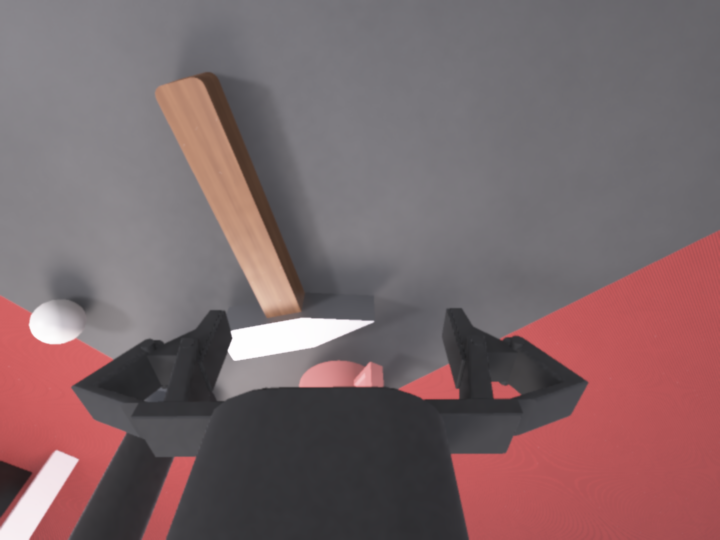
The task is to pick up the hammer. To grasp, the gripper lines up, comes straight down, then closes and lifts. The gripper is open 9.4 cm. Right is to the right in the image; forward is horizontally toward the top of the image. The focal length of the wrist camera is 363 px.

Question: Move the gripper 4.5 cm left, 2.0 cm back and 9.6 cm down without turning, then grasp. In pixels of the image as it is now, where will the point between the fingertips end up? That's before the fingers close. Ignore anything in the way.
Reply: (278, 248)

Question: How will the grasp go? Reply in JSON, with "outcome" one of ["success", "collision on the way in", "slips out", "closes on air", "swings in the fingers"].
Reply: {"outcome": "swings in the fingers"}

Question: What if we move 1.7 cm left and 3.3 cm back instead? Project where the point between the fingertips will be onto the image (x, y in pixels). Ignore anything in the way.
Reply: (303, 373)

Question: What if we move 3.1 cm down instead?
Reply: (339, 280)

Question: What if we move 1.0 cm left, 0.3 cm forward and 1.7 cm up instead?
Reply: (309, 347)

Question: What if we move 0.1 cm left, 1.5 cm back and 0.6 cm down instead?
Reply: (335, 337)

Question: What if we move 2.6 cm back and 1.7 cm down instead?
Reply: (340, 337)

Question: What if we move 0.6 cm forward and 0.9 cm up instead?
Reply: (335, 327)

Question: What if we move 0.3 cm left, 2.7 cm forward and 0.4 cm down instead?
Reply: (328, 267)

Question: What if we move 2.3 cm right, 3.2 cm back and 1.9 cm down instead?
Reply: (384, 342)
